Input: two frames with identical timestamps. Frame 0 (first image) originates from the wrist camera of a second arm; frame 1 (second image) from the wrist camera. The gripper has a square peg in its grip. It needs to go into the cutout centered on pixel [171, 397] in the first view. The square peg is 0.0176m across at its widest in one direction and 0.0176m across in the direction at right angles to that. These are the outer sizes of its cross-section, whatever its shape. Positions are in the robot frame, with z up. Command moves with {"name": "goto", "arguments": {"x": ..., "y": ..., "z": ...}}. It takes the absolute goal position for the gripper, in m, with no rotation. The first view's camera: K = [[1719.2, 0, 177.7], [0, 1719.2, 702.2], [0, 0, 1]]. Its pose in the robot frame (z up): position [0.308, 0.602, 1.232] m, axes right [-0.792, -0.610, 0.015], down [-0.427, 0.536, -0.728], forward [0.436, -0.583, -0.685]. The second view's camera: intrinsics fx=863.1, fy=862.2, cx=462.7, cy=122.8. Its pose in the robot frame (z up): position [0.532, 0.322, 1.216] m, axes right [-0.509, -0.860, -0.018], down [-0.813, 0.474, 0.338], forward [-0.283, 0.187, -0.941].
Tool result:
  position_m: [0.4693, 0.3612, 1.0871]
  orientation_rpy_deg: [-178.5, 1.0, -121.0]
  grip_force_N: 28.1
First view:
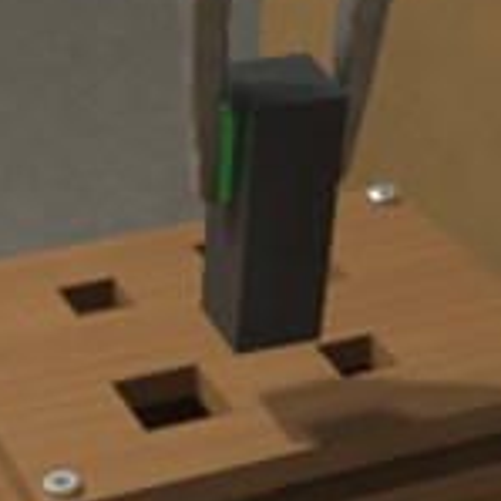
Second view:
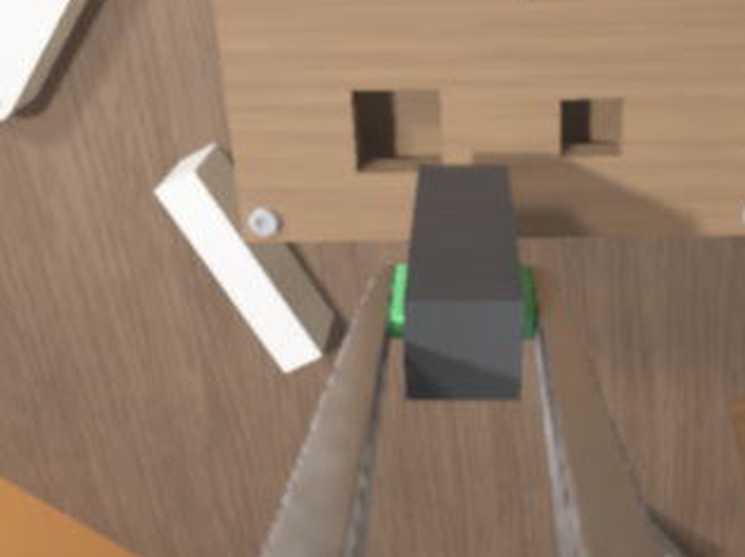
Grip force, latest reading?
28.1 N

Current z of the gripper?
1.0871
